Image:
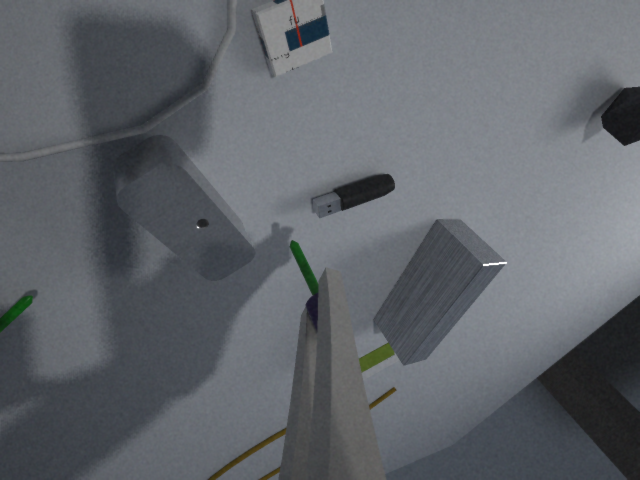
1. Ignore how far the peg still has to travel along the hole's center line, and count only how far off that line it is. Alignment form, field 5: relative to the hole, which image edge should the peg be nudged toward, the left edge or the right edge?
Left edge

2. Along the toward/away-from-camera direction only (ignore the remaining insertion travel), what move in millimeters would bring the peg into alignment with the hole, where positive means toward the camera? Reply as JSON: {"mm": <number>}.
{"mm": 21}

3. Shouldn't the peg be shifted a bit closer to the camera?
Yes

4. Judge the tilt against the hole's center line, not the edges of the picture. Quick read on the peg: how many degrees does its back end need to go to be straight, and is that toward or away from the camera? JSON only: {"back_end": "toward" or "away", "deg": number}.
{"back_end": "toward", "deg": 6}
